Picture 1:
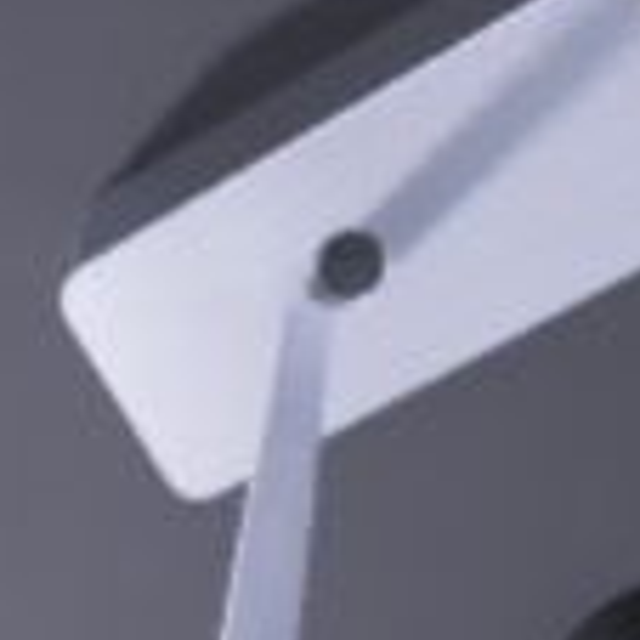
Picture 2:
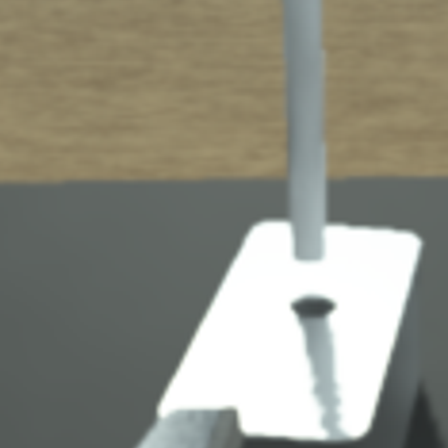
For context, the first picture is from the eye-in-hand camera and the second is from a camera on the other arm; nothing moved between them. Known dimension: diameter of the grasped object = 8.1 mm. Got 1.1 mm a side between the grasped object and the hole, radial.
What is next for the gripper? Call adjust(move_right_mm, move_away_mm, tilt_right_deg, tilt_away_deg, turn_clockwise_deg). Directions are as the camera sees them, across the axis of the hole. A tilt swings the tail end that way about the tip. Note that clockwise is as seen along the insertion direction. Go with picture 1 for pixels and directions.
adjust(7.9, -5.4, 6, -3, 0)
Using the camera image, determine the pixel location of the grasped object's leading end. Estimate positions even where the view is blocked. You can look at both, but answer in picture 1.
(306, 326)
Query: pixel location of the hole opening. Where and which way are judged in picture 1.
(351, 267)
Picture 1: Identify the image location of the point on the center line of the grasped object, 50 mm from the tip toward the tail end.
(283, 478)
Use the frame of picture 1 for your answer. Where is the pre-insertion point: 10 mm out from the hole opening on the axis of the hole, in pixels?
(355, 287)
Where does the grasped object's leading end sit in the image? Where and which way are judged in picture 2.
(308, 258)
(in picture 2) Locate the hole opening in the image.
(313, 305)
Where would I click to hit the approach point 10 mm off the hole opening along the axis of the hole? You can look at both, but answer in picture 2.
(311, 266)
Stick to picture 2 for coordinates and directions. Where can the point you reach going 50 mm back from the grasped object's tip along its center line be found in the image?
(303, 37)
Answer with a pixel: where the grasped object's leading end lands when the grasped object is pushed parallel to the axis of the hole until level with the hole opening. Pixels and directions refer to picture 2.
(310, 286)
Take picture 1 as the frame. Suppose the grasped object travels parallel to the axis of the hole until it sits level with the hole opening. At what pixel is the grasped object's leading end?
(305, 311)
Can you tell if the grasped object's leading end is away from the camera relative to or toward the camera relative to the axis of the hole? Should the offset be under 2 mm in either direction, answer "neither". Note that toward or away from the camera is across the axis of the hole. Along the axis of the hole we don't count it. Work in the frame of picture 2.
Away
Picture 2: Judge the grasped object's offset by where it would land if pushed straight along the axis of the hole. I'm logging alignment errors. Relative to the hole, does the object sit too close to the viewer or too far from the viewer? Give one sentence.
It sits too far from the viewer.
